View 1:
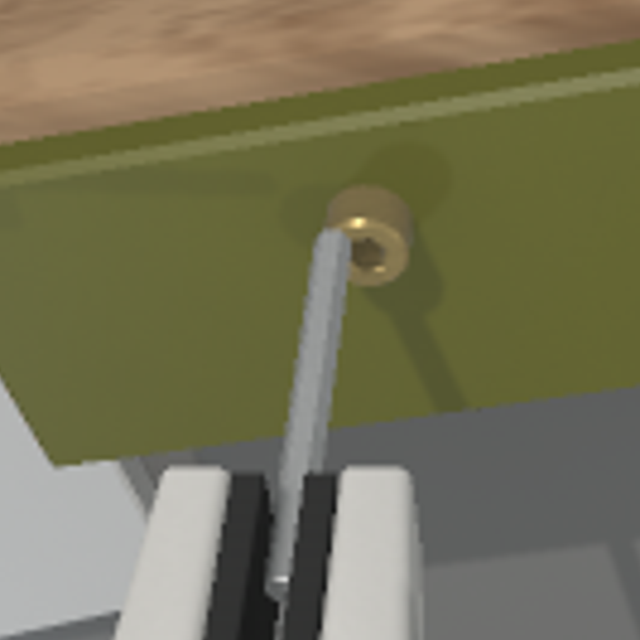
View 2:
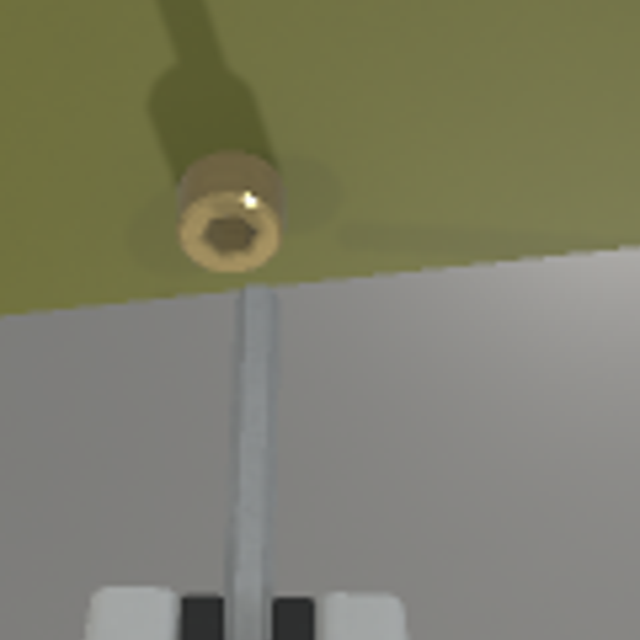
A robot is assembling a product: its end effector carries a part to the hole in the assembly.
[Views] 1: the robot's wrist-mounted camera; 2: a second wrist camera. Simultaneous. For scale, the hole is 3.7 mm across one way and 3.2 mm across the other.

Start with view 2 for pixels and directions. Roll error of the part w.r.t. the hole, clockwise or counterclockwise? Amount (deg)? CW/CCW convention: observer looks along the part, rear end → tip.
Can't tell exactly from this view: somewhere between 23° clockwise and 14° counterclockwise. A closer look or another angle would help.
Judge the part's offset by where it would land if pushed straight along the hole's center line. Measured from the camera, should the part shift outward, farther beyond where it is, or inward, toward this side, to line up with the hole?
Inward
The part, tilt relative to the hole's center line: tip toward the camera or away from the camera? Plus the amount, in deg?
0°
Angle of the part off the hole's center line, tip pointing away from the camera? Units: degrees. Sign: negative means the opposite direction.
0
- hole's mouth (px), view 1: (365, 256)
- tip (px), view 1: (333, 241)
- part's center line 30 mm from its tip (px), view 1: (295, 509)
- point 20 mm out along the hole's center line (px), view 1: (343, 424)
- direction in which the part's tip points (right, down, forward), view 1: [0.00, -0.77, 0.64]
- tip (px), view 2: (257, 298)
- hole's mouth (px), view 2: (230, 237)
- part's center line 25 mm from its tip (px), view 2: (248, 578)
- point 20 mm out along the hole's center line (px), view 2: (220, 451)
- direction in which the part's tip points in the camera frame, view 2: [0.00, -0.67, 0.74]
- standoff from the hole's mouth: 2.3 mm
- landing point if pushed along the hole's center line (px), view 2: (258, 275)
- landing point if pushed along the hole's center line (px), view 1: (336, 223)
